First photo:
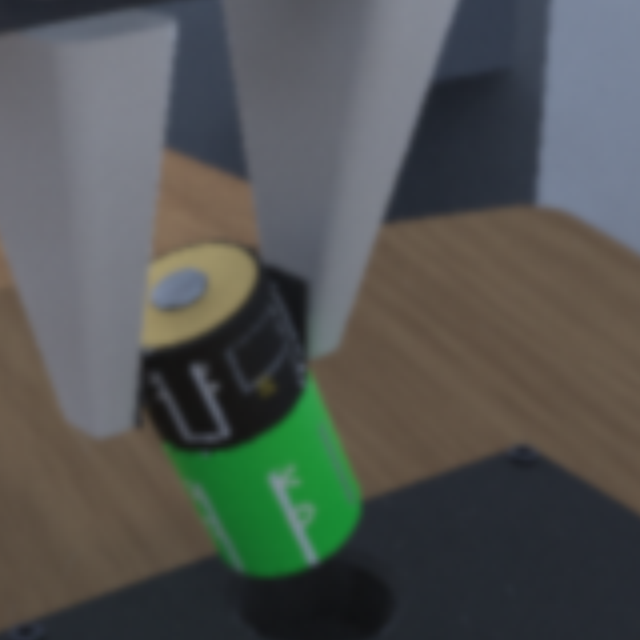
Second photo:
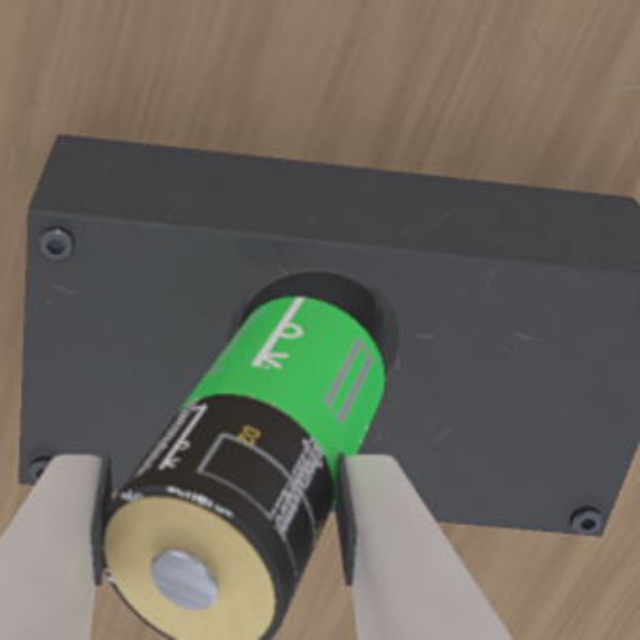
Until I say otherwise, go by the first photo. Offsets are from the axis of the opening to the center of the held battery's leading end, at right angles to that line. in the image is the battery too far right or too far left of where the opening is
too far left
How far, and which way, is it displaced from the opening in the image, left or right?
4.9 mm left
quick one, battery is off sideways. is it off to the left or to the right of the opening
to the left
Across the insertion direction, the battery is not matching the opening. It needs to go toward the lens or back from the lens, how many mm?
Toward the lens, 2.4 mm.
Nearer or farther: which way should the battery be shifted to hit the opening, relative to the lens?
Nearer
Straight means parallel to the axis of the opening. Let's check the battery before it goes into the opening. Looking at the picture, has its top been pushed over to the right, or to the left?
Left
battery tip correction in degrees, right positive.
-18
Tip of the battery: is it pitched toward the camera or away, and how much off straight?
Away, 14°
